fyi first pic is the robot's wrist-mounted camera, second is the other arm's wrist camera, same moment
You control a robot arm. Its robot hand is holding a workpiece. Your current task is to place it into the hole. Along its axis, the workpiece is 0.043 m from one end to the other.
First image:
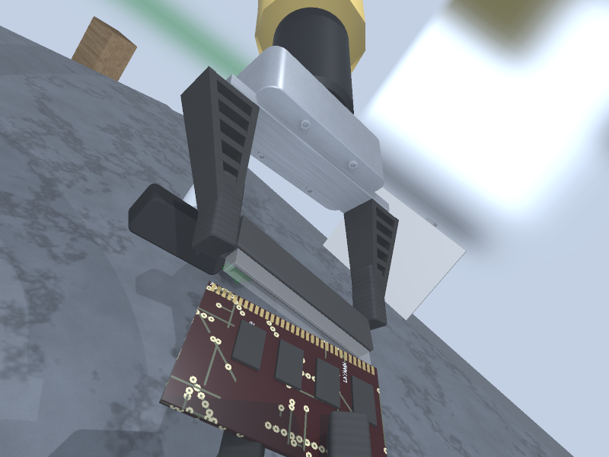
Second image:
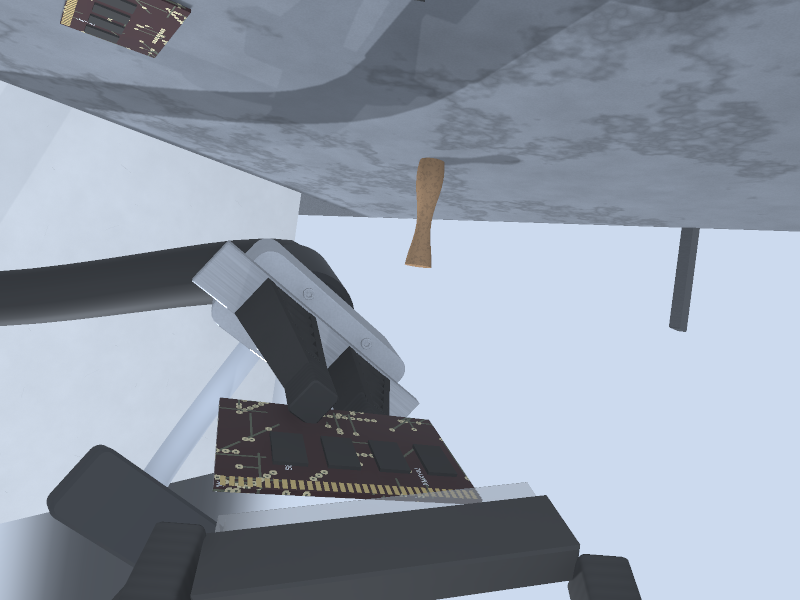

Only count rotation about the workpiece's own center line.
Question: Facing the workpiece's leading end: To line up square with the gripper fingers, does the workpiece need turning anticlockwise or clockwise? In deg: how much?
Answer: Clockwise, 31°
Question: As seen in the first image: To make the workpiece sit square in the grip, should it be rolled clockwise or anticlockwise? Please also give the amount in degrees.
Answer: Anticlockwise, 31°
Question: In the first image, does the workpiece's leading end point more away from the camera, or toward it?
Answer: Away
